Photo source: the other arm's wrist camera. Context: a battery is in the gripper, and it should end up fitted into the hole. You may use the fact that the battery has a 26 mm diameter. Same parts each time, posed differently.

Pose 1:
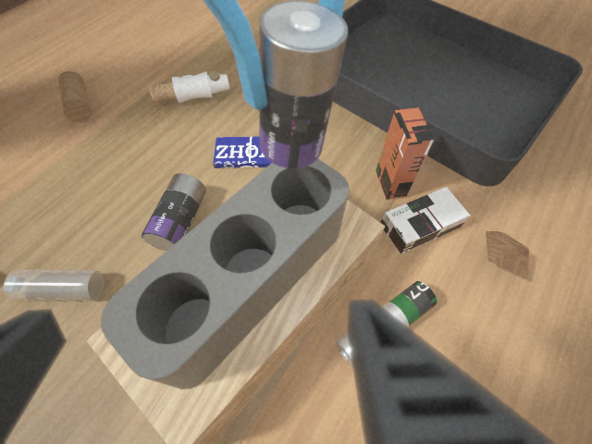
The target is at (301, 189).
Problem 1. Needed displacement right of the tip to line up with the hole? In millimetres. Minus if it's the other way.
4.5
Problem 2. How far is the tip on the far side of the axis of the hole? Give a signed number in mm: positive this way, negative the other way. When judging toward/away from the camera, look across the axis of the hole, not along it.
6.9
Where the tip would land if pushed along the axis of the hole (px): (291, 176)
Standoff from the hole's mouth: 21.7 mm

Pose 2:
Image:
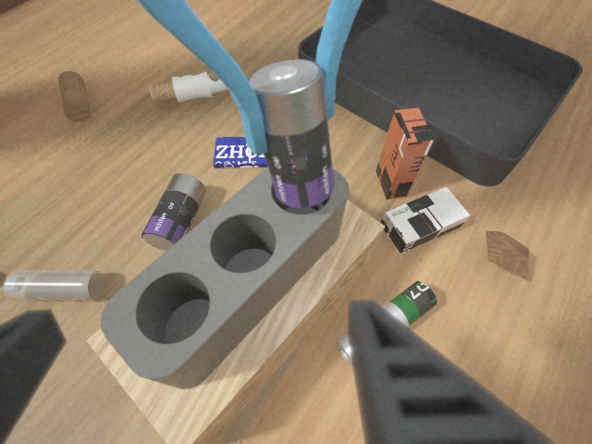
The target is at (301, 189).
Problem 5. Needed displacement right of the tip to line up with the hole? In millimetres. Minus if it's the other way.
-1.5
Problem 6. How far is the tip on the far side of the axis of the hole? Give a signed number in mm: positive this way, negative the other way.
-3.4
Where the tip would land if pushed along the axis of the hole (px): (304, 195)
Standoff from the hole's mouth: 6.0 mm

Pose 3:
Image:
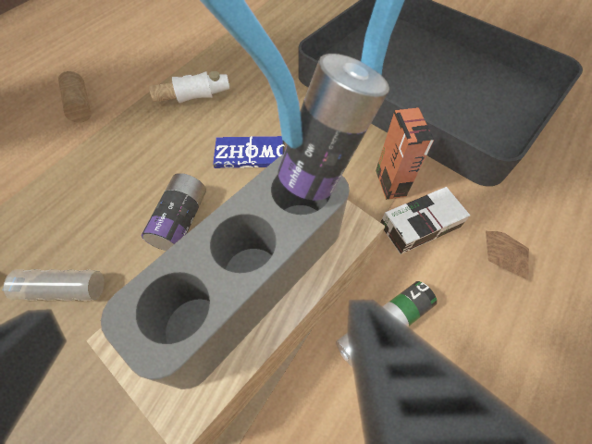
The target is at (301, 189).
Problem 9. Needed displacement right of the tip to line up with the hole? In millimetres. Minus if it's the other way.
-2.0
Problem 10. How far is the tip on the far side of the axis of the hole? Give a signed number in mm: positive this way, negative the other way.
0.7
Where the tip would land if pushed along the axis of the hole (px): (305, 188)
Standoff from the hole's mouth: 6.7 mm

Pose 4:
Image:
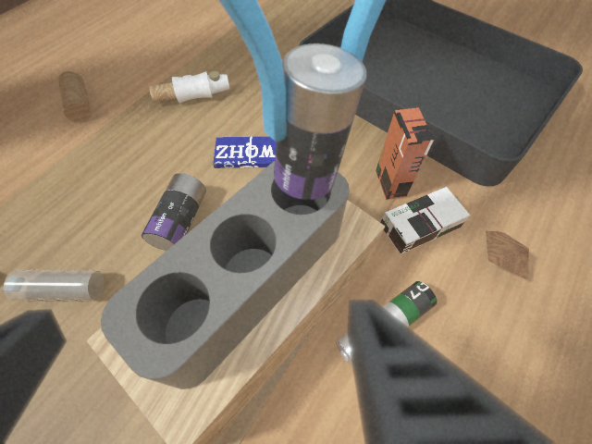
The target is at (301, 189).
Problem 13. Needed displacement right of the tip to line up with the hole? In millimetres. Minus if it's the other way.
-1.3
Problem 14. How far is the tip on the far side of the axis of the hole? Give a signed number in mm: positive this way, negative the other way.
-2.1
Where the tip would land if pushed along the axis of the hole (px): (303, 192)
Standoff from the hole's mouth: 12.5 mm

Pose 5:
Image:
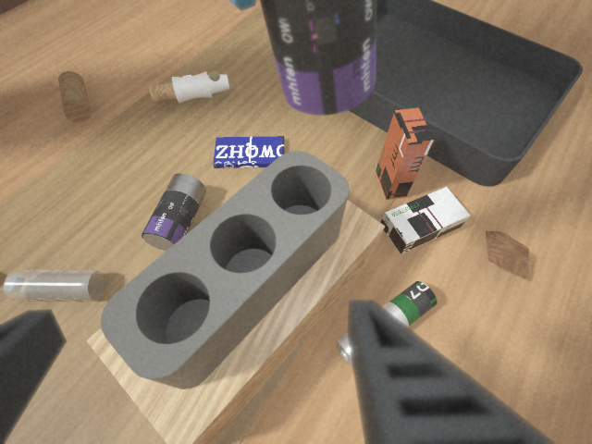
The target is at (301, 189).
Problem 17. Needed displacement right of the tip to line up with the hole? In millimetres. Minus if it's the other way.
-7.4
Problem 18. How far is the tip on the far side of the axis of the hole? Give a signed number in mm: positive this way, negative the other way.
-9.4
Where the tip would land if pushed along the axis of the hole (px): (316, 207)
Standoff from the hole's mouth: 64.5 mm

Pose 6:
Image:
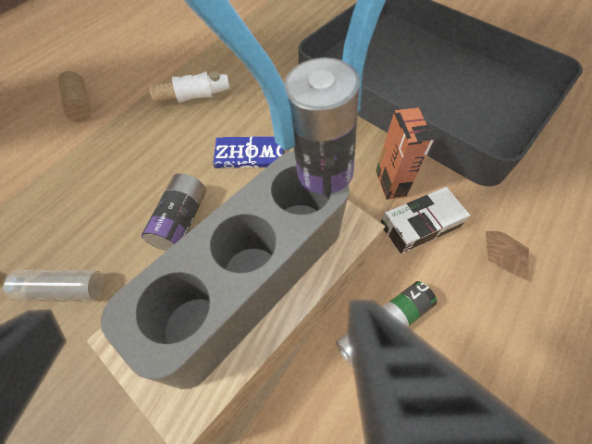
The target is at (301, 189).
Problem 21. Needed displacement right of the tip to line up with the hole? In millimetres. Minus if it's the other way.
-10.6
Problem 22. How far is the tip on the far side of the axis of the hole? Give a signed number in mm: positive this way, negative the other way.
9.9
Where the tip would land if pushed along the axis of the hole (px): (325, 173)
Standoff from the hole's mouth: 1.8 mm

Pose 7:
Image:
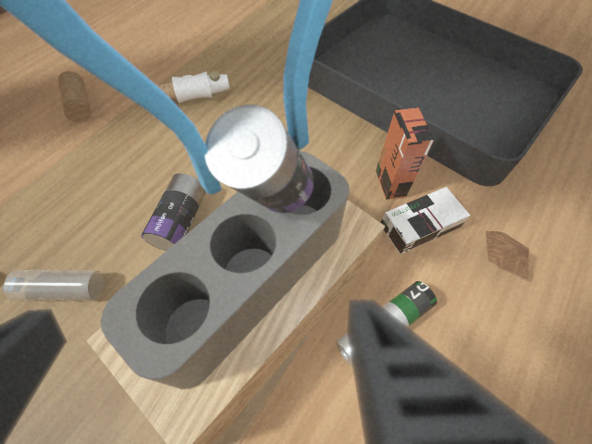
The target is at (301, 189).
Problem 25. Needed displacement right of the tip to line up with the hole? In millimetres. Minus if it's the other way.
7.5
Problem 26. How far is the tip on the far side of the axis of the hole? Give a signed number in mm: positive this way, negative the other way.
-1.8
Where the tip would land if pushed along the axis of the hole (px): (284, 192)
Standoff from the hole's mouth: 6.6 mm

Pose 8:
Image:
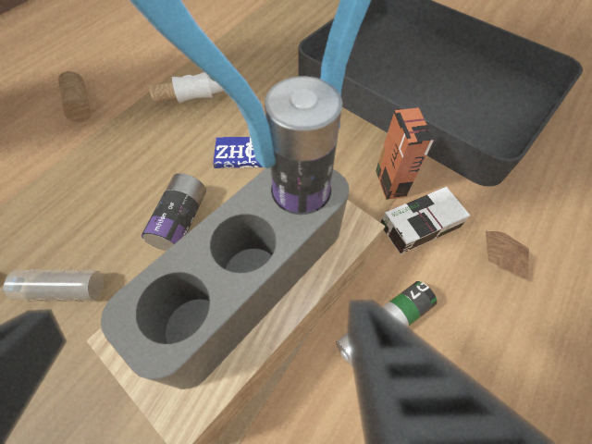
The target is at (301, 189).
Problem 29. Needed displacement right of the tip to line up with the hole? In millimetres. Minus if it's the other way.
0.0
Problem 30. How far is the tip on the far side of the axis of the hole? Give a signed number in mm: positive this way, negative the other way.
0.0
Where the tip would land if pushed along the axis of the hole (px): (301, 189)
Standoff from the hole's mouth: 0.2 mm
